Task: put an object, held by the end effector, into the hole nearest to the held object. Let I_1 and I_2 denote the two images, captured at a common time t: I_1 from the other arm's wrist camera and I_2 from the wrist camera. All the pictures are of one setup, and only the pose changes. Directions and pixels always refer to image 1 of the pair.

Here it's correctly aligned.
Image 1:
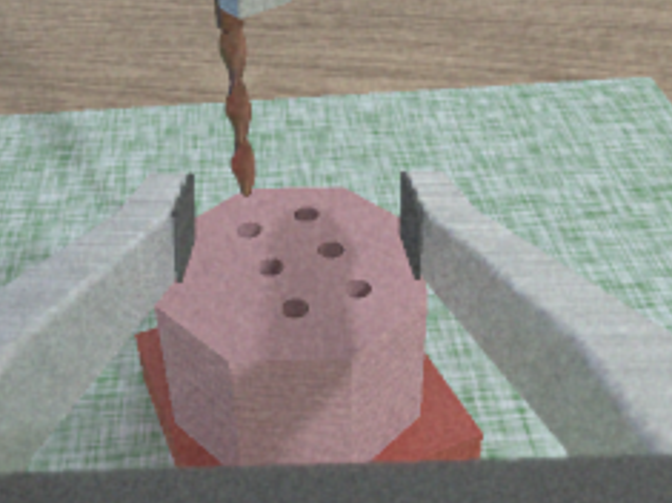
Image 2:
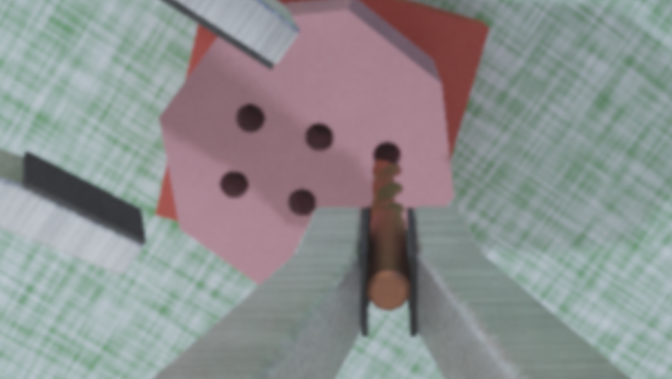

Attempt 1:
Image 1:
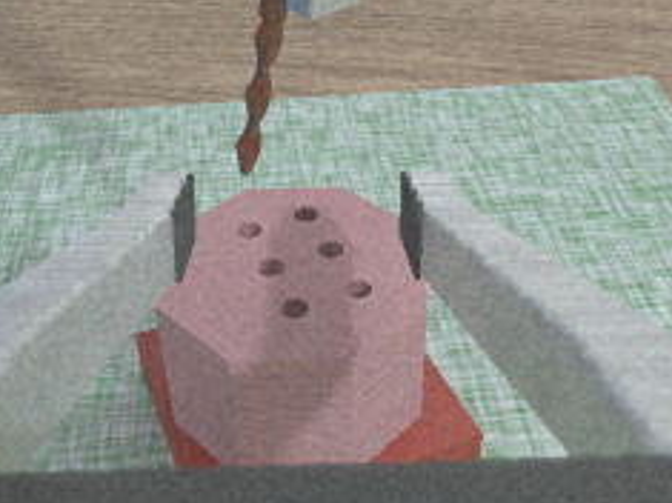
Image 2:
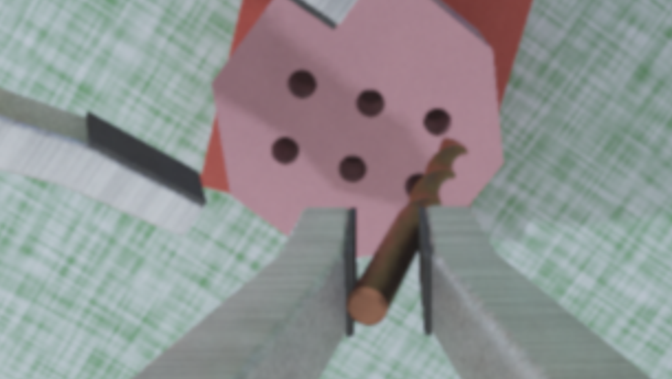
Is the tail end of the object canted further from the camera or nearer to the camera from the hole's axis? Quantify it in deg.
8° nearer
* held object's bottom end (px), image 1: [244, 167]
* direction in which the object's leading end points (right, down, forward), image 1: [-0.22, 0.71, 0.67]
